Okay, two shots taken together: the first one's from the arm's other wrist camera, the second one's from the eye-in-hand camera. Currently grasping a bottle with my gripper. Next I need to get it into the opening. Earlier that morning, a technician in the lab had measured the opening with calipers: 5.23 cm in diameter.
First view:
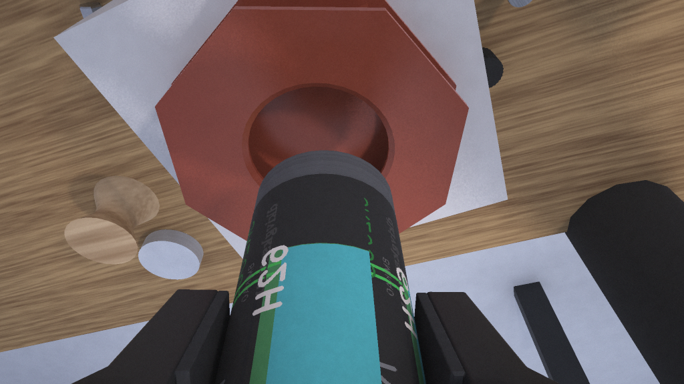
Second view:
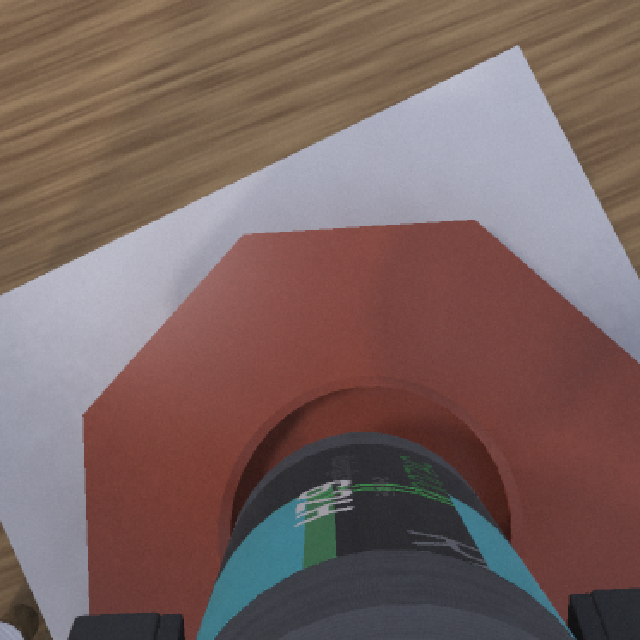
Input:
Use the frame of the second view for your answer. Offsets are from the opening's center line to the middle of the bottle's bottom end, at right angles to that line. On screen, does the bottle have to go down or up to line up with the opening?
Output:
Down
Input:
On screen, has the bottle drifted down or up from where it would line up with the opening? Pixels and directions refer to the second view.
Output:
Up
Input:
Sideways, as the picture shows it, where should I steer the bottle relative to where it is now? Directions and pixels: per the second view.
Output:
Further right
